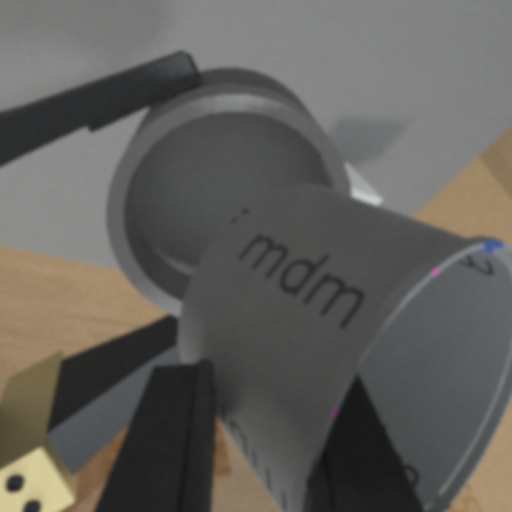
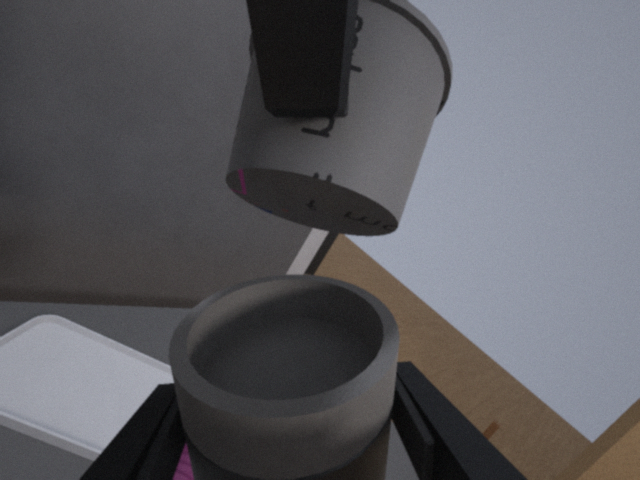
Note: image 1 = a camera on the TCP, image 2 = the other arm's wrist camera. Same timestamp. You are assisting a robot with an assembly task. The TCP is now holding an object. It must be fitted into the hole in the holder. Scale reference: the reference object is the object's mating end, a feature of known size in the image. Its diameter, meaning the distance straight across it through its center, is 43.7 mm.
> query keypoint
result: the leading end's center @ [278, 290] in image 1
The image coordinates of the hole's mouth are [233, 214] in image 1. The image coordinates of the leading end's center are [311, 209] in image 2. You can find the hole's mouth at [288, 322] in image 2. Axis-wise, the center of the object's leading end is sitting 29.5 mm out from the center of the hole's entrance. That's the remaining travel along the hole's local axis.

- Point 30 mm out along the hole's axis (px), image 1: [238, 272]
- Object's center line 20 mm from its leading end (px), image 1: [352, 345]
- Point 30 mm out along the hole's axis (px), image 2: [283, 213]
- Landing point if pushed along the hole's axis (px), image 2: [312, 309]
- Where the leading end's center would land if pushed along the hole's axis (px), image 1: [266, 230]

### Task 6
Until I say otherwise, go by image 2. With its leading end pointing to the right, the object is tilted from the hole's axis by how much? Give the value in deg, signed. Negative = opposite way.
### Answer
-17

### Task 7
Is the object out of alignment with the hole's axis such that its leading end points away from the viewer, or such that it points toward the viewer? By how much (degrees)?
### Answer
29° toward

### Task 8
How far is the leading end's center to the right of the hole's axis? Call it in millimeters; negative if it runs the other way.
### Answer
+7

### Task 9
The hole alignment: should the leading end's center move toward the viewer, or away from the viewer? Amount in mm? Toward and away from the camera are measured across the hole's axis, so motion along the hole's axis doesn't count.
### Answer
6 mm toward

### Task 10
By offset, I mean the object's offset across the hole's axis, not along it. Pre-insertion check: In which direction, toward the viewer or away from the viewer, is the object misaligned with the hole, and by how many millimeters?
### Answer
Away from the viewer, 6 mm

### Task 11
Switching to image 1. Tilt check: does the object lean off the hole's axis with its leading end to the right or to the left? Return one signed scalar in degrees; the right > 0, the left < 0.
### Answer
-32

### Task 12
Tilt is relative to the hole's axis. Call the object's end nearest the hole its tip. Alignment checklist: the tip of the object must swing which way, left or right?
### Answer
right
